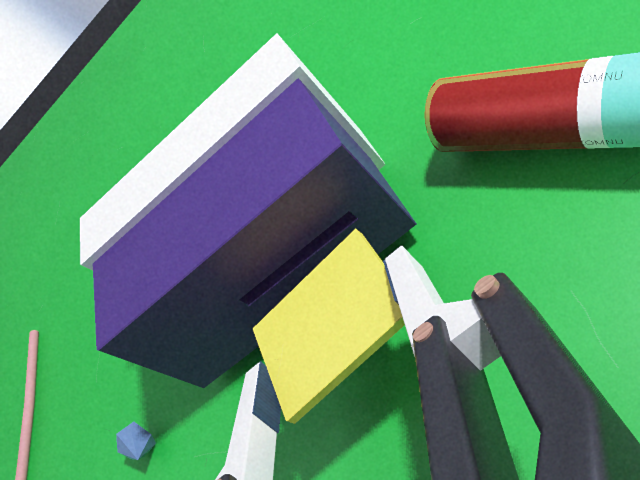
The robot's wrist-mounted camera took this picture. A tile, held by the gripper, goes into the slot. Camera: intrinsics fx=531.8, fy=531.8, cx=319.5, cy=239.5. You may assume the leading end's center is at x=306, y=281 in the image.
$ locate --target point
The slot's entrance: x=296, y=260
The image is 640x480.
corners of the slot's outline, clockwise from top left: x=239, y=300, x=349, y=211, x=357, y=219, x=248, y=305
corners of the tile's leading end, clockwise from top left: x=252, y=328, x=355, y=228, x=362, y=233, x=260, y=332
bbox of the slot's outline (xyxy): [239, 211, 357, 305]
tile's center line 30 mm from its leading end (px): x=341, y=349
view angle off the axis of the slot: 47.7°
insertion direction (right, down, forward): [-0.32, -0.65, 0.69]
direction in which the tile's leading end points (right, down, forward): [-0.34, -0.56, 0.75]
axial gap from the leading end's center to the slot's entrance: 10 mm
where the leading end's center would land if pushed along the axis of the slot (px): x=296, y=260
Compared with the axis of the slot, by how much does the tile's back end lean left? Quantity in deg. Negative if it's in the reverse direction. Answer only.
-2.9
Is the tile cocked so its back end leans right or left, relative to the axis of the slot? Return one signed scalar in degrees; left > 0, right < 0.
-2.9
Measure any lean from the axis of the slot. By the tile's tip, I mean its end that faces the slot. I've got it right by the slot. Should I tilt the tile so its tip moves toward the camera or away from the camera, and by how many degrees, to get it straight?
Tip toward the camera, 5.7°
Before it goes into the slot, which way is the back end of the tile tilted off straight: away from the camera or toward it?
The back end is tilted 5.7° toward the camera.
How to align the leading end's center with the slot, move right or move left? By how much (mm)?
0 mm
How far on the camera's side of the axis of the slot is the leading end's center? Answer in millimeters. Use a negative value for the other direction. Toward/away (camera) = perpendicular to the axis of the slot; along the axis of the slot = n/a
0
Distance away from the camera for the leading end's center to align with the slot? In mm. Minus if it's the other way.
0
